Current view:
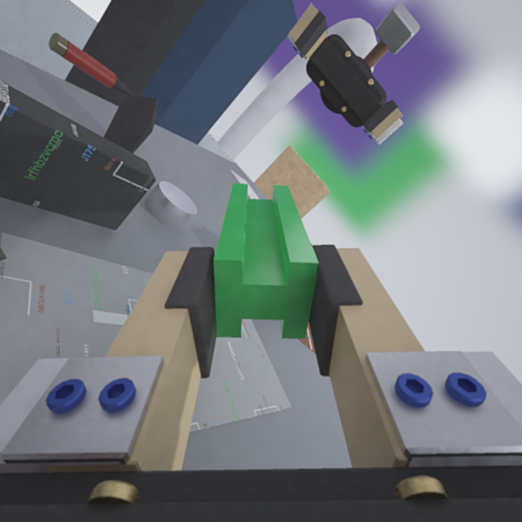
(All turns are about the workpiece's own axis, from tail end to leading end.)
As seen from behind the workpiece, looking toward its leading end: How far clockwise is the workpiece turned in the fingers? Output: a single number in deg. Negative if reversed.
4
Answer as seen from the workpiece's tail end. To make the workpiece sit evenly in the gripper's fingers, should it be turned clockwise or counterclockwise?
Counterclockwise
